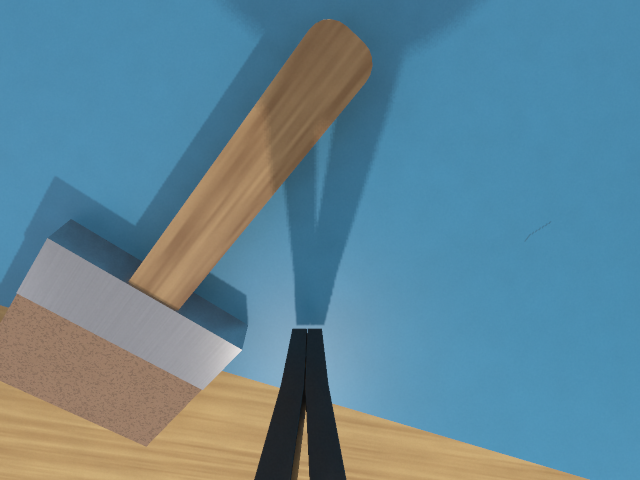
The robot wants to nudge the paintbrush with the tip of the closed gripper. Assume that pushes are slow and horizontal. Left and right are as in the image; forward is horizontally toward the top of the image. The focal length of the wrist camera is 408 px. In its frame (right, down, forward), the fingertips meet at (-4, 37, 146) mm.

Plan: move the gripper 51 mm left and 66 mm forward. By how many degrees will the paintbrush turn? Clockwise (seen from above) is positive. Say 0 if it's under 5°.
-29

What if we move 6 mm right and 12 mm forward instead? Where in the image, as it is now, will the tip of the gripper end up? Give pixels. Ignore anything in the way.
(324, 314)

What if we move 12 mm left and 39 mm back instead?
(278, 415)
